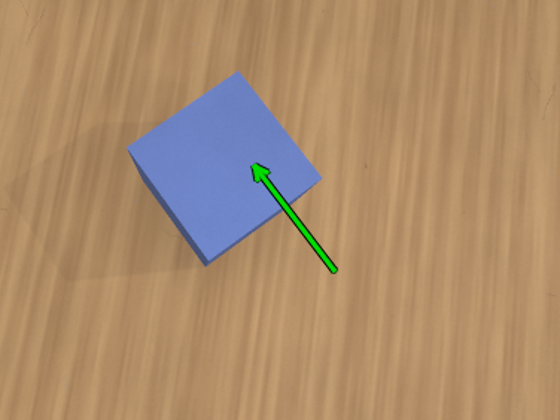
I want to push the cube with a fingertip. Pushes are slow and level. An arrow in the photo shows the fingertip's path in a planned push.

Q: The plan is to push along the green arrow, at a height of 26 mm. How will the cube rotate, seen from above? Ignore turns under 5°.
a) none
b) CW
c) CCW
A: c
